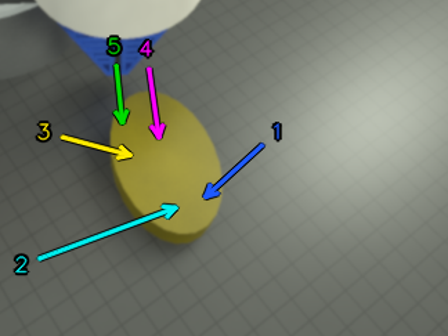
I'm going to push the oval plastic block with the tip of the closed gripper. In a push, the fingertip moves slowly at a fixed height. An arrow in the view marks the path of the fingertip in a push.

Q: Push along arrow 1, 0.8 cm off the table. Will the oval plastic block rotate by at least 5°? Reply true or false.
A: true
